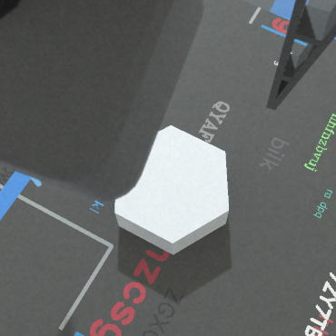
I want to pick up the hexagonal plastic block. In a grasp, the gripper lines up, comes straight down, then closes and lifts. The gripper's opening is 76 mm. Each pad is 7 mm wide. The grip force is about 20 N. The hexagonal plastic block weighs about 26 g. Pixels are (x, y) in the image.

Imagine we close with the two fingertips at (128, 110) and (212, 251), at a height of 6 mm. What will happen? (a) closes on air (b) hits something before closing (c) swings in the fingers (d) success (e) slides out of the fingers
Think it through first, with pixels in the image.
Way in: clear.
The fingers overlap it by 11 mm from their tips.
Width at the pads: 45 mm
Once gripped, the pads press on it head-on.
Weight: about 26 g
Center of mass: (171, 188), 1 mm horizontally from the middle of where it's gripped
The pads can hold that.
Answer: d
